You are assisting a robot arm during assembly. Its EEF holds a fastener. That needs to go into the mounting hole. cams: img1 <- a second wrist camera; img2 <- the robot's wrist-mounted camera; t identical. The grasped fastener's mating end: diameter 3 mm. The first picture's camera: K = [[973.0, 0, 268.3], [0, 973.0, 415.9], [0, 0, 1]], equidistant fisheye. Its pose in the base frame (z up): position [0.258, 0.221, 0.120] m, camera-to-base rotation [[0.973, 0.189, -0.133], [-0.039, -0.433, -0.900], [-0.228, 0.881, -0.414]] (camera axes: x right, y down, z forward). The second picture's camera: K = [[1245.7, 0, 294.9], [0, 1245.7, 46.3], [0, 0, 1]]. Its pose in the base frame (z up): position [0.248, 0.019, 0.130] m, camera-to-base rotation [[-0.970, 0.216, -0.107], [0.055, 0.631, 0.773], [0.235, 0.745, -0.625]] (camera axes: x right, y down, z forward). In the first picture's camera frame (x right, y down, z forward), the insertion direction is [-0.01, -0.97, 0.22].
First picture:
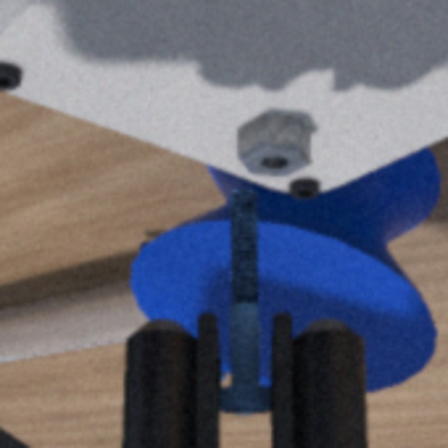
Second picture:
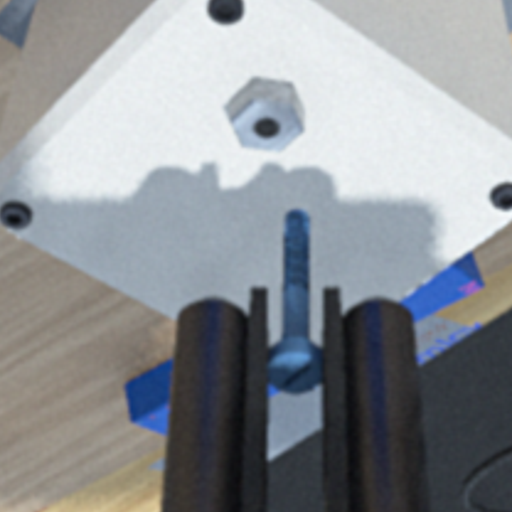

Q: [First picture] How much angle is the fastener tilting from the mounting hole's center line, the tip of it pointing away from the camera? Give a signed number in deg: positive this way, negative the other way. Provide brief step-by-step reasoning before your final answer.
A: If it were straight, the fastener would be seen about 64° from end-on
It's seen about 70° from end-on
Its back end leans 70 - 64 = 6° away from the camera, so its tip points toward the camera
=> -6
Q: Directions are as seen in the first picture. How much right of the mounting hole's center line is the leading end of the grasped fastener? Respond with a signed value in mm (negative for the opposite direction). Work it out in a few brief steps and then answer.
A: Tip at (244, 193), mounting hole at (274, 162)
Gap along the axis ≈ 7.4 mm
Pushed straight in, it lands at (244, 133)
Its miss has a component of 30.2 px left
Scale that way ≈ 8.84 px/mm
Offset = 30.2 / 8.84 = 3.4 mm
=> -3.4
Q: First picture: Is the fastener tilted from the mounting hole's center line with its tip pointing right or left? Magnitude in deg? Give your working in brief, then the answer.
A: Tip at (244, 193)
20 mm back along its center line: (245, 377)
If it were straight, that would be at (243, 373)
The difference has a component of 1.0 px right
At about 9.84 px/mm, that's 1.0 / 9.84 = 0.1 mm
Its back end leans asin(0.1 / 20) = 0° that way
=> 0°
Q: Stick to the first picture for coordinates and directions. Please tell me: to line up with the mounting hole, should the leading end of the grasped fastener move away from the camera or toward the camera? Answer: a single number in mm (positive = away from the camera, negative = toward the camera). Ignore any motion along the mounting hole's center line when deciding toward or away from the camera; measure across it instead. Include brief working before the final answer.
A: The first picture: tip at (244, 193), mounting hole at (274, 162)
The second picture: tip at (297, 218), mounting hole at (266, 128)
Let g be the gap along the axis, d the offset away from the first picture's camera, and s the offset to the right in the first picture
s ≈ -3.4 mm
In the first picture it looks 3.3 mm out along the axis: 0.88 g + 0.47 d + 0.01 s = 3.3
In the second picture it looks 10.0 mm out along the axis: 0.67 g - 0.75 d + 0.04 s = 10.0
Solving: g = 7.5 mm, d = -6.9 mm
=> +6.9
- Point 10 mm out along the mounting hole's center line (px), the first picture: (275, 240)
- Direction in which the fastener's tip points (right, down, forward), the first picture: [-0.01, -0.99, 0.12]
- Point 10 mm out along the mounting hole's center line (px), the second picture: (264, 190)
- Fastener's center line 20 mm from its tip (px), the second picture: (295, 349)
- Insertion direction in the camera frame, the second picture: [0.00, -0.61, 0.79]
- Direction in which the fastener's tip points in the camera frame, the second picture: [0.01, -0.53, 0.85]
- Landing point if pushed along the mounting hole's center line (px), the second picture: (297, 172)
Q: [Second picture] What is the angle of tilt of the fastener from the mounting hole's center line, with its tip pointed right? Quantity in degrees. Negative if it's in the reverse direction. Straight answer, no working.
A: 0
